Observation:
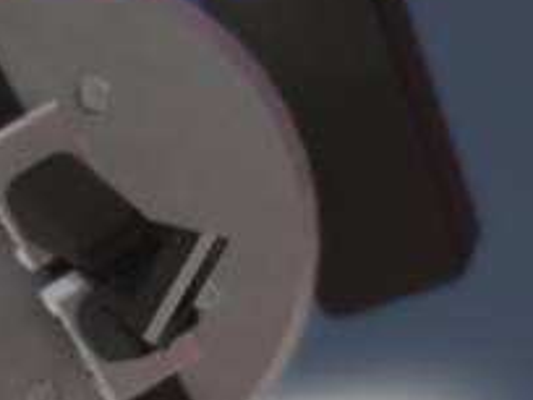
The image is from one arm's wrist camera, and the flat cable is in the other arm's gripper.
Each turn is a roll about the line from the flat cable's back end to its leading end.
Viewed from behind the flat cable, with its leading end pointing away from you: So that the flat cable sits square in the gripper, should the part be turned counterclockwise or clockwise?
Counterclockwise

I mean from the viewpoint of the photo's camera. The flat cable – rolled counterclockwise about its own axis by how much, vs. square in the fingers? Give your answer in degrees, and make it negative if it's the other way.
29.0

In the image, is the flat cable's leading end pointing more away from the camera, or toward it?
Toward
